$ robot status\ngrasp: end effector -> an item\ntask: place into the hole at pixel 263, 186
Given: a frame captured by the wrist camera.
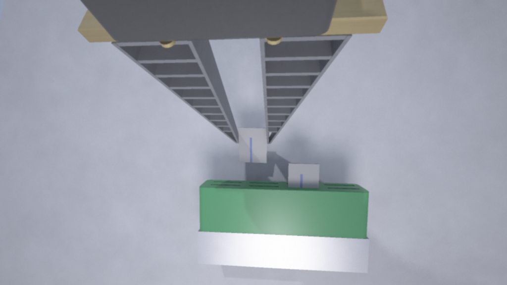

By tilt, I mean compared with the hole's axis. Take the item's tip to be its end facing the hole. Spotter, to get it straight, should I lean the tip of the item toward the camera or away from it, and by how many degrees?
Toward the camera, 17°

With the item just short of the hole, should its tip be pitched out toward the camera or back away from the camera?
Out toward the camera

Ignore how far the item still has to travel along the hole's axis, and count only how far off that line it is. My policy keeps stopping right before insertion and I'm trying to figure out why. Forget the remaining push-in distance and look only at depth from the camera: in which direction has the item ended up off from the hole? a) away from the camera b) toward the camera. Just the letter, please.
a

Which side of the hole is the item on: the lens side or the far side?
the far side

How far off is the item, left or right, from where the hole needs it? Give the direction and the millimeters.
9 mm left

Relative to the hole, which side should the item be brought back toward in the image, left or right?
Right

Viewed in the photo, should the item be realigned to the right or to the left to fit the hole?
Right
